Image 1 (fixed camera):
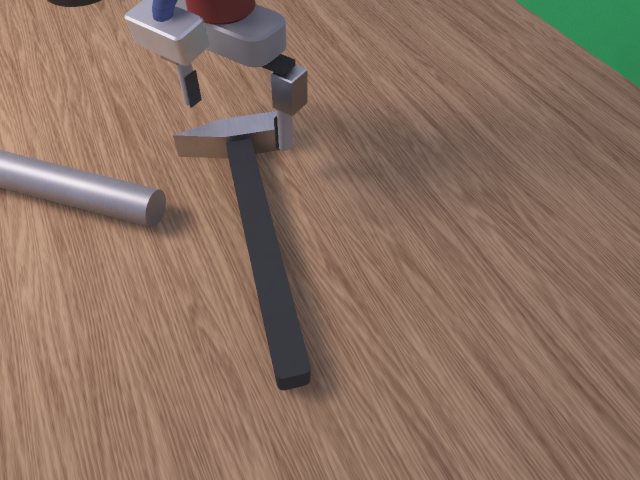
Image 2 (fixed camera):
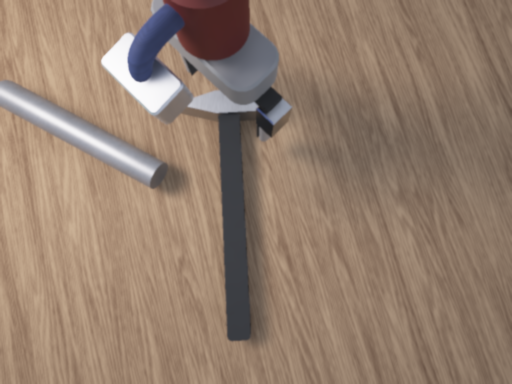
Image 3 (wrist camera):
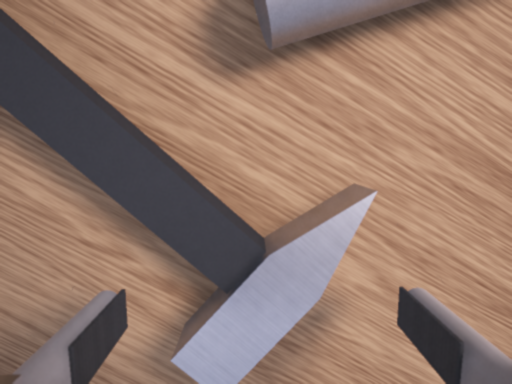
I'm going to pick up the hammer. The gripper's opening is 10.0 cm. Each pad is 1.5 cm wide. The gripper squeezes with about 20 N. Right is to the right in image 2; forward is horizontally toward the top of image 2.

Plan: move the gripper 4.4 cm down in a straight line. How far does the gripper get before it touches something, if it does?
About 3.2 cm
